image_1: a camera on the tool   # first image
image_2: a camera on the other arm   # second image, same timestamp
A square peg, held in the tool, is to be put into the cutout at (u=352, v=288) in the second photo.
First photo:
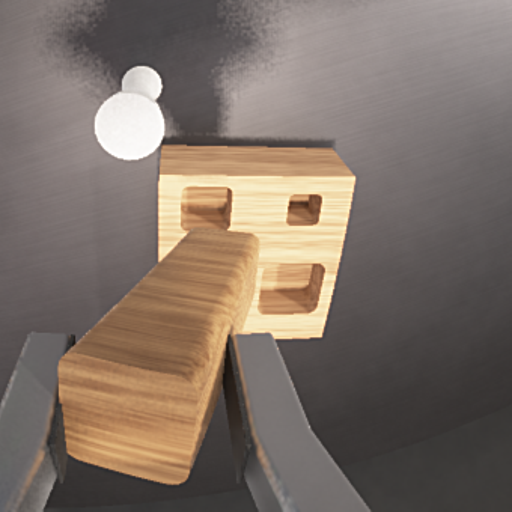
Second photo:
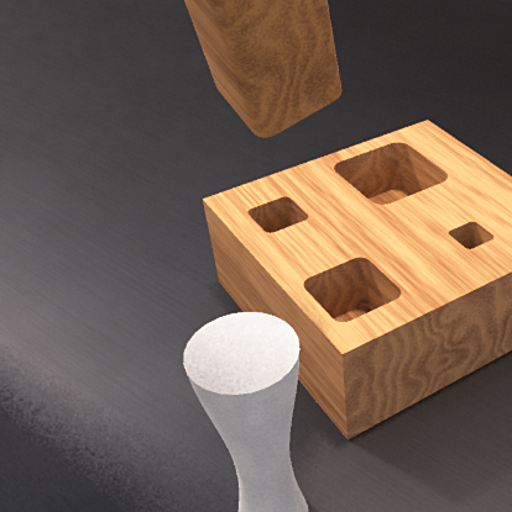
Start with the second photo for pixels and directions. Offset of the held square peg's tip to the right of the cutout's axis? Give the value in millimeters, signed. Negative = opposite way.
-15.6

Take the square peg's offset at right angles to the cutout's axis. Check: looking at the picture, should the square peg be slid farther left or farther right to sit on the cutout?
Farther right

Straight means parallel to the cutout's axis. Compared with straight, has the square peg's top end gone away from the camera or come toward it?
Toward

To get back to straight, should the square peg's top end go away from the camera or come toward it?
Away

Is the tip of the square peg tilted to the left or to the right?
The tip is tilted to the right.

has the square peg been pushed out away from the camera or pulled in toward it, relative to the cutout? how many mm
pulled in toward the camera, 7.9 mm
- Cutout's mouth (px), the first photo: [206, 209]
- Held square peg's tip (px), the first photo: [221, 265]
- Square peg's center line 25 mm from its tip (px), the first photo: [205, 292]
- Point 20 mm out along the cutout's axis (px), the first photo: [208, 230]
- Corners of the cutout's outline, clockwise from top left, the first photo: [181, 186], [233, 186], [229, 232], [180, 231]
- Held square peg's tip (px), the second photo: [278, 86]
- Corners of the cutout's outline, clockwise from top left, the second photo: [298, 282], [363, 254], [406, 294], [339, 325]
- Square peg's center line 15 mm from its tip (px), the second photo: [265, 39]
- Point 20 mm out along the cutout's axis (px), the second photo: [349, 237]
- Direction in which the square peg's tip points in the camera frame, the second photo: [0.04, 0.45, 0.89]
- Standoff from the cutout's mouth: 73.0 mm
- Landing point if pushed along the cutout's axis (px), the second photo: [302, 309]
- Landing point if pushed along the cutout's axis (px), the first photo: [208, 176]
